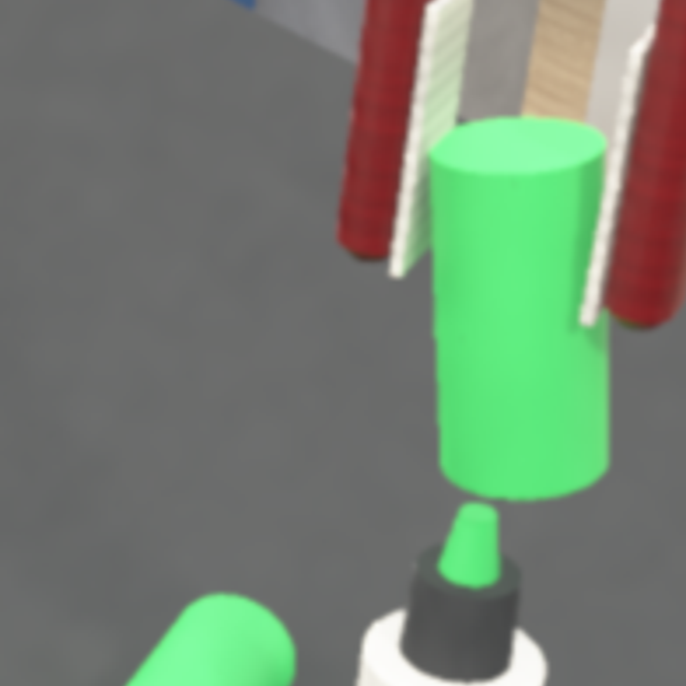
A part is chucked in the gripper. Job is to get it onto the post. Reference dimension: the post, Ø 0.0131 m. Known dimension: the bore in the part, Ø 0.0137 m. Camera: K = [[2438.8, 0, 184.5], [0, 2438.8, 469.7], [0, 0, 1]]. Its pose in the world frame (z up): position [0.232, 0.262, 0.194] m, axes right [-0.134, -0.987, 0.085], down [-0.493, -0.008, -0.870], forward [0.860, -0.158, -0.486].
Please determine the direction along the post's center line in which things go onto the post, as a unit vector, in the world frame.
[0.00, 0.00, -1.00]
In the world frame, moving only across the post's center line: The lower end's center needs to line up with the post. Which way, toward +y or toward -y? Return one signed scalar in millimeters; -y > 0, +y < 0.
-3.5
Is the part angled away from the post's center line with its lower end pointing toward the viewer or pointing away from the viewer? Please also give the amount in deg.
toward, 2°
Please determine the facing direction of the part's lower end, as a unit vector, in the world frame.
[-0.08, -0.16, -0.98]
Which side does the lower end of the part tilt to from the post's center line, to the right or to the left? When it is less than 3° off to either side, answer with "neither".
right
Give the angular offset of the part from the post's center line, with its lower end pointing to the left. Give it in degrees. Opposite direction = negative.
-10
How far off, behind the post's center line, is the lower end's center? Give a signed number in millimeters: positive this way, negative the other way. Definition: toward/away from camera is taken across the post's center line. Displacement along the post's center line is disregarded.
-0.7
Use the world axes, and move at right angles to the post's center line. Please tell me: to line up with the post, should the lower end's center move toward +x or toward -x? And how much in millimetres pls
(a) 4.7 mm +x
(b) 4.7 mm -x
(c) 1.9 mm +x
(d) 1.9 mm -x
c
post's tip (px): [478, 513]
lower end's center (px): [524, 464]
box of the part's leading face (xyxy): [442, 429, 607, 500]
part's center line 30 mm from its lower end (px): [518, 198]
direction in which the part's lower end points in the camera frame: [0.08, 0.90, 0.43]
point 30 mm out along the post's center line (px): [520, 261]
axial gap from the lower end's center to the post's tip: 7.2 mm
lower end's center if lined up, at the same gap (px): [488, 454]
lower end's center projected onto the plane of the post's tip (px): [514, 522]
